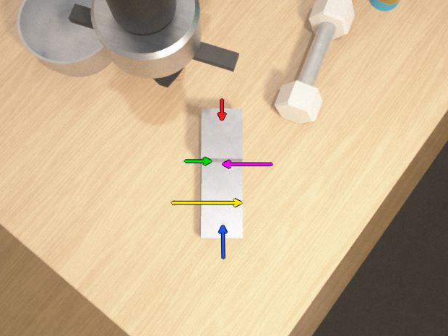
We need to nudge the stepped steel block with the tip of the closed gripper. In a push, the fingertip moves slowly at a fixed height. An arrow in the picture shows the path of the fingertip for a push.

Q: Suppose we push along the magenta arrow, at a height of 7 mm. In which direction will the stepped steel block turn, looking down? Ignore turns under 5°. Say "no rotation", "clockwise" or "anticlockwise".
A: no rotation
